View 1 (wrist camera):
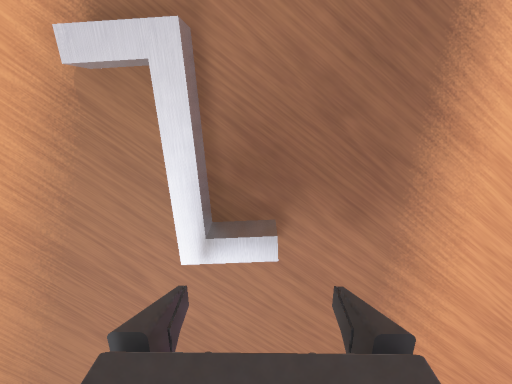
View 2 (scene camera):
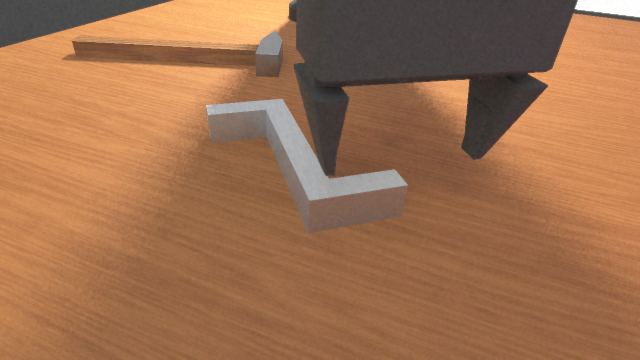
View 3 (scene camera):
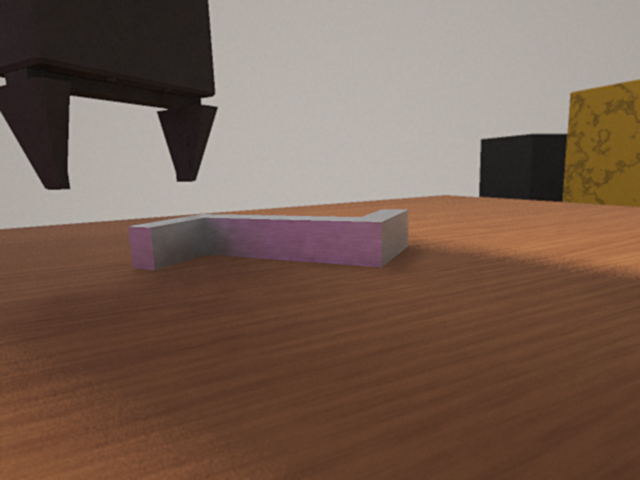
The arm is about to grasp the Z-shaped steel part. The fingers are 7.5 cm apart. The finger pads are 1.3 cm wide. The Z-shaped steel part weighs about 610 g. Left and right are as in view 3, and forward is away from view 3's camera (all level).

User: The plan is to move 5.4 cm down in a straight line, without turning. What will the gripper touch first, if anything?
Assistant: The Z-shaped steel part
